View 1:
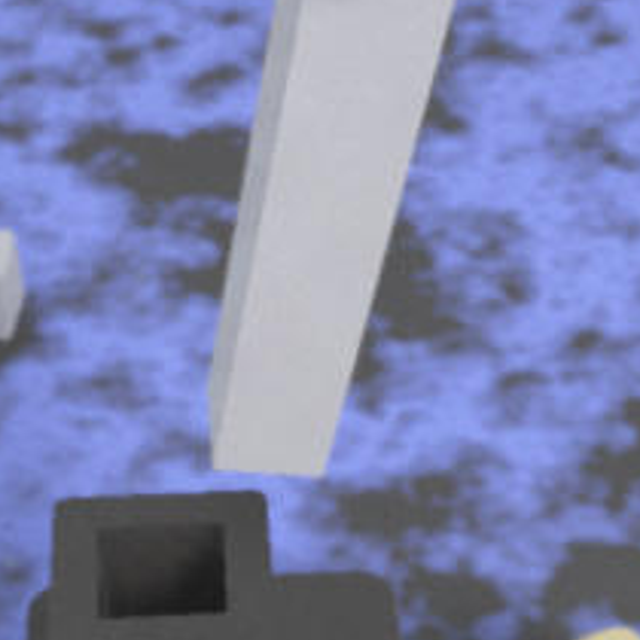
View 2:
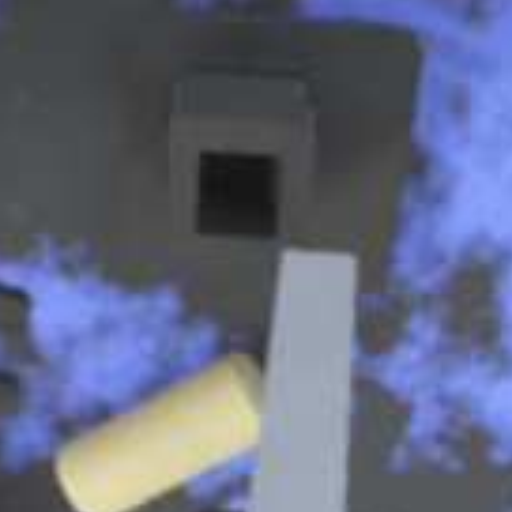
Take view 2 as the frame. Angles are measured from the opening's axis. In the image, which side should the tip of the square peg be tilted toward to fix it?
Left
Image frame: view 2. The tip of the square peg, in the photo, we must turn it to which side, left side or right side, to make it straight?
left
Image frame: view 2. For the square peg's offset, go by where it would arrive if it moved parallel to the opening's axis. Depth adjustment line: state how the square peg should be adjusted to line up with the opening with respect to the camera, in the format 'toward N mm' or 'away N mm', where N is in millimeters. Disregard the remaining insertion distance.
toward 15.1 mm
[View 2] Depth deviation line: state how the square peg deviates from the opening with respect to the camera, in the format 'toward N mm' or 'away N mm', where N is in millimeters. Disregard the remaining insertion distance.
away 15.1 mm
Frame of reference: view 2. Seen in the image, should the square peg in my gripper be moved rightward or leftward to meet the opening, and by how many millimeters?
Leftward, 11.8 mm
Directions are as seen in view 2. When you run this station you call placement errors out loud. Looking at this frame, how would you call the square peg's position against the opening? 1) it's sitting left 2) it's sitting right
2
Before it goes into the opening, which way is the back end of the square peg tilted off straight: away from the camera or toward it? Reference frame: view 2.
The back end is tilted 9° away from the camera.
